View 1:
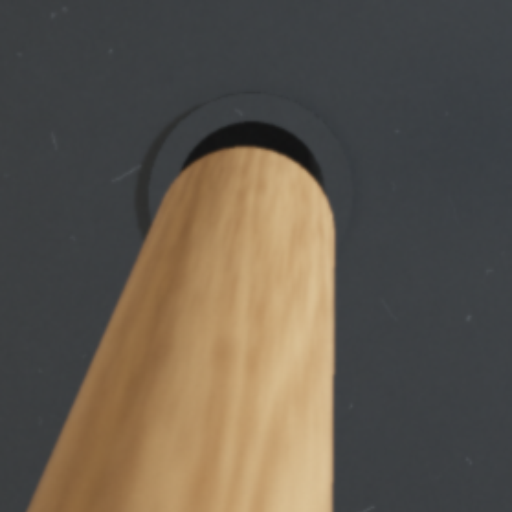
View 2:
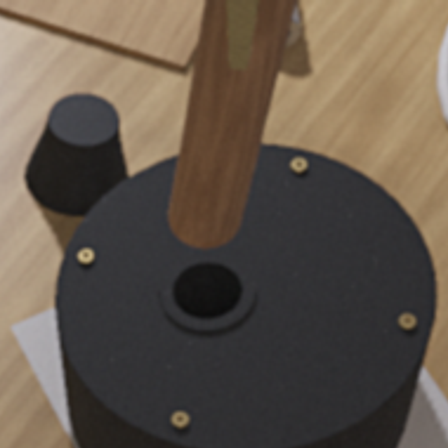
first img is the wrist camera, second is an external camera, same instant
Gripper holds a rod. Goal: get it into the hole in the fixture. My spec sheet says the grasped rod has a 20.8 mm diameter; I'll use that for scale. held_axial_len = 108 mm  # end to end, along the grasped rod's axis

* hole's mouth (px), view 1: (250, 197)
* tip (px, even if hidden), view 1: (245, 230)
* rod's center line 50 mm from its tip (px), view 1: (212, 387)
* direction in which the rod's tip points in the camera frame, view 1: [0.12, -0.40, 0.91]
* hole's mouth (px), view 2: (207, 290)
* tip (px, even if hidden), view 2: (204, 220)
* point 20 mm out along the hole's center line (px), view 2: (208, 251)
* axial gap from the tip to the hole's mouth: 37.0 mm
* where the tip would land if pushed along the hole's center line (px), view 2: (201, 294)
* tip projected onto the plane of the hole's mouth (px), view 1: (239, 187)
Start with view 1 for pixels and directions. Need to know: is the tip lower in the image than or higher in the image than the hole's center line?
higher
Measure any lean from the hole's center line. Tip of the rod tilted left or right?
Right
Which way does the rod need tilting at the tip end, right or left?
Left
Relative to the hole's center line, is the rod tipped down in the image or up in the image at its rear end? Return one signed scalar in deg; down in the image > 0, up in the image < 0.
+6
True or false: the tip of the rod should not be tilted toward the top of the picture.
True
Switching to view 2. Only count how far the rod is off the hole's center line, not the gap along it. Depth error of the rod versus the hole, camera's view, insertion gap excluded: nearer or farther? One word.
nearer
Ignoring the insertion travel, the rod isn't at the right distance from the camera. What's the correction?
Move it farther from the camera.
